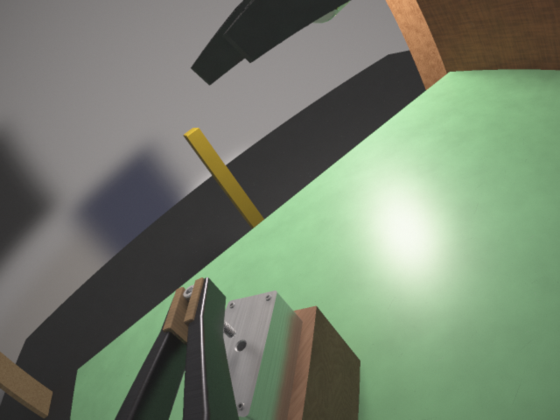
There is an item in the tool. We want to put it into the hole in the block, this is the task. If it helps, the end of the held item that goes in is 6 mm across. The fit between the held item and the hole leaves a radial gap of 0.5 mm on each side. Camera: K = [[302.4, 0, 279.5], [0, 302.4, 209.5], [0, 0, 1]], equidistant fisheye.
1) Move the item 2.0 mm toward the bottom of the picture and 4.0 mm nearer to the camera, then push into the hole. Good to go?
Not yet. Swing the item's rear end 2 degrees toward the bottom of the picture, pivoting on its tip. Then make that move, and slide it straight in.
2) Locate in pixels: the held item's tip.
(232, 334)
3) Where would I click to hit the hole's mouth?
(240, 345)
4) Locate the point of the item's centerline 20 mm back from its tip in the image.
(211, 313)
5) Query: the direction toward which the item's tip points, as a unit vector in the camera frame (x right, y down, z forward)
[0.49, 0.77, 0.40]
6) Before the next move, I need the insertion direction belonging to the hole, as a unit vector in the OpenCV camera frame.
[0.51, 0.74, 0.44]
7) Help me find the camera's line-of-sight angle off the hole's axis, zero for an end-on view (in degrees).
49 degrees
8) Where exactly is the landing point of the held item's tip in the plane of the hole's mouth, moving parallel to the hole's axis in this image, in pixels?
(239, 340)
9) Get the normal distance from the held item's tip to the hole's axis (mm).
4.5 mm
